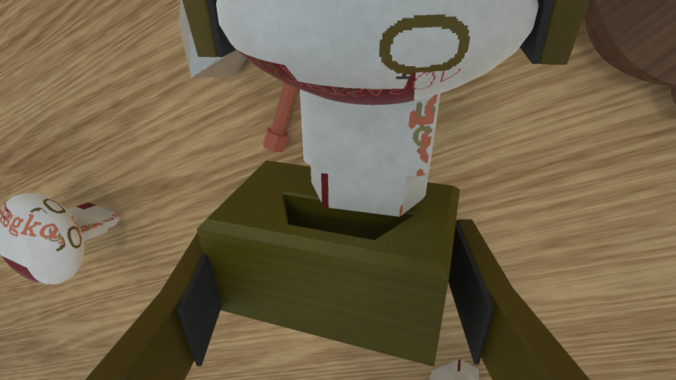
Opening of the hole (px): (337, 215)
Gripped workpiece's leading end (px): (364, 202)
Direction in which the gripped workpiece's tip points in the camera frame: [0.00, 0.84, 0.54]
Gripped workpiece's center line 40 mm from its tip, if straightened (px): (365, 36)
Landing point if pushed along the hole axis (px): (363, 209)
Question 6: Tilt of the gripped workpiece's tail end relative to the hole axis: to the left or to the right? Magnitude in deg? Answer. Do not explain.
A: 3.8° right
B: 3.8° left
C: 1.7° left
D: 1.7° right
D
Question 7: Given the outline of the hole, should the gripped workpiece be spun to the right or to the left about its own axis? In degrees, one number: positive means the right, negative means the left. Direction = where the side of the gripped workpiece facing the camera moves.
-5.9
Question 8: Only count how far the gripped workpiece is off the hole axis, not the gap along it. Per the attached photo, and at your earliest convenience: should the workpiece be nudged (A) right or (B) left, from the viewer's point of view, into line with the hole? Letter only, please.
B
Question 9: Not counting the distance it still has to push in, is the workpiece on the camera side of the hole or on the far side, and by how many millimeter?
On the far side, 2.7 mm.
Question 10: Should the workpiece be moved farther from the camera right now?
No
